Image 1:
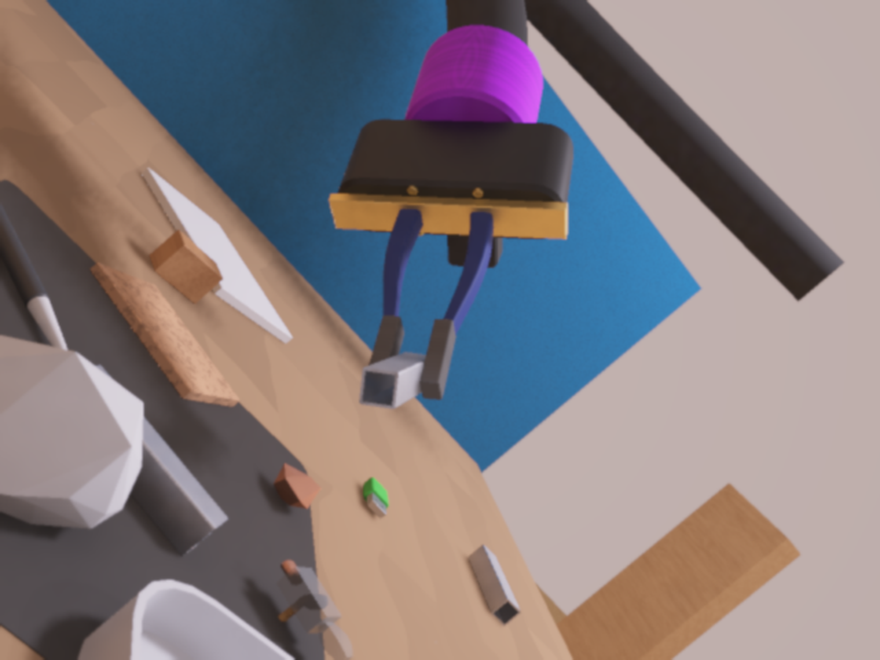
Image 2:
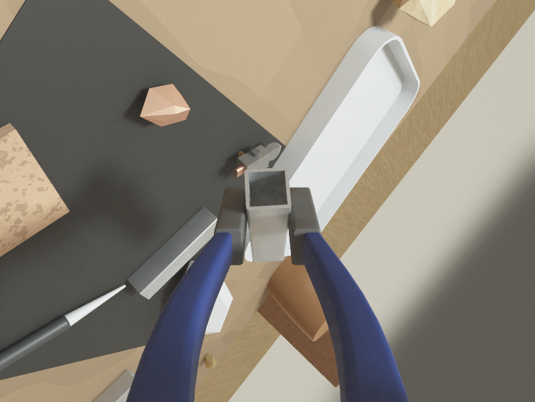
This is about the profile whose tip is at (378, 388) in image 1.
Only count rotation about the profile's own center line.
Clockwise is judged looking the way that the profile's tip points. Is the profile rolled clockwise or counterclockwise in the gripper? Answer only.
counterclockwise
